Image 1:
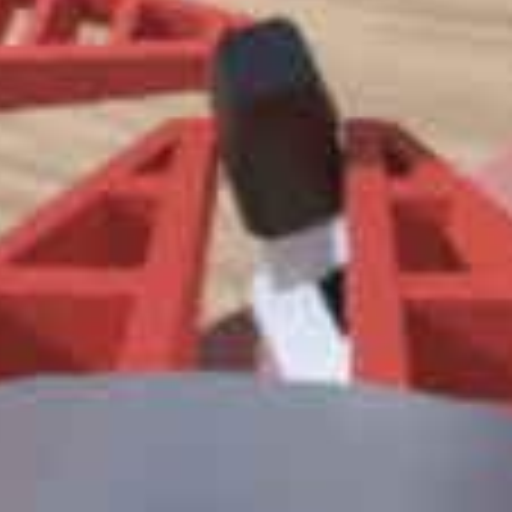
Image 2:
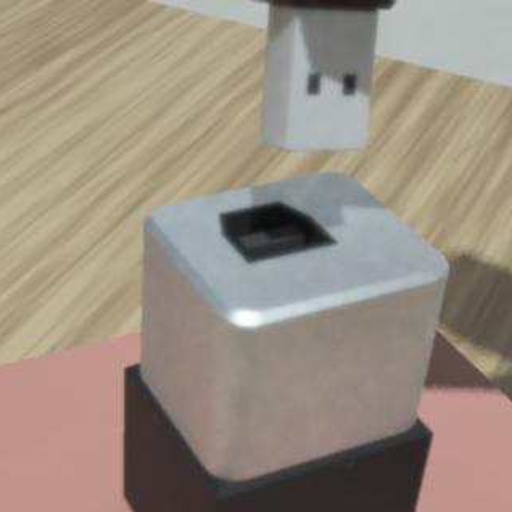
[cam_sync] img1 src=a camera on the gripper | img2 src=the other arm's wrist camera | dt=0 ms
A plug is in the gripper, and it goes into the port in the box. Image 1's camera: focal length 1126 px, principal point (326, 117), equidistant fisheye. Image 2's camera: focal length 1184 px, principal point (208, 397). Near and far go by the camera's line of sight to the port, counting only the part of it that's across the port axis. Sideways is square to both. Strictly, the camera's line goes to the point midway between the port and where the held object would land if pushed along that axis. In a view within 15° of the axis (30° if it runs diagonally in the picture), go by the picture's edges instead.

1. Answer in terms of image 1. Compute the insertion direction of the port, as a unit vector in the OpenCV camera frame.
[0.38, 0.63, 0.68]
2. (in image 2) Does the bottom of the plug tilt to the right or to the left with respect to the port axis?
Right
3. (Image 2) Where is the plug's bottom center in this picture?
(305, 144)
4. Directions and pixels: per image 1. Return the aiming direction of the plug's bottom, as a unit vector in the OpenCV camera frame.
[0.06, 0.65, 0.76]
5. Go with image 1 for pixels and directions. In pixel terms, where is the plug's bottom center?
(295, 256)
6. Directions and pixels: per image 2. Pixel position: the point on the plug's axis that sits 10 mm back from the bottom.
(315, 28)
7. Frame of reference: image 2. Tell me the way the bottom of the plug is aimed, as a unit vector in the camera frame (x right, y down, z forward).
[-0.06, 0.93, 0.35]
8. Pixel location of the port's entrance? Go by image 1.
(361, 290)
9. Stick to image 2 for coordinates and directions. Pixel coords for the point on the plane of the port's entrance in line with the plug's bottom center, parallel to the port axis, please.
(293, 248)
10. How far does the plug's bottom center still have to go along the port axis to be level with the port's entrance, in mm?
11 mm
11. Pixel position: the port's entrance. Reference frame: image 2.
(271, 230)
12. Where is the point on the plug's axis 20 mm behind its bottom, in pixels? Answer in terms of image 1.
(277, 137)
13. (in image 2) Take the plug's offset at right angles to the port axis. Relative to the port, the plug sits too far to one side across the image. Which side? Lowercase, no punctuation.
right
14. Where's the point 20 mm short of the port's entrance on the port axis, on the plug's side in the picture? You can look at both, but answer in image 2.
(291, 32)
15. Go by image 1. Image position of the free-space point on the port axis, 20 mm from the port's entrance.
(291, 187)
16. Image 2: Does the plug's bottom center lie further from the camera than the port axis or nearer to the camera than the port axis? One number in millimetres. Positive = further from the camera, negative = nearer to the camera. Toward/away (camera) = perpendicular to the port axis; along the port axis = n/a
-3
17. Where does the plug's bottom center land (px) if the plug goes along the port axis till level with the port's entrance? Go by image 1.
(334, 308)
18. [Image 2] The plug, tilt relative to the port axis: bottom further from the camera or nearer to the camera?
Nearer
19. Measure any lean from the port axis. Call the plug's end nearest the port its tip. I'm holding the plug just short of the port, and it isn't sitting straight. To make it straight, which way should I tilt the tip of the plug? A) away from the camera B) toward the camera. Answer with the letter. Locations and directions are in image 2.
A
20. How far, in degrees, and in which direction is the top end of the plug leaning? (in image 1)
15° to the right
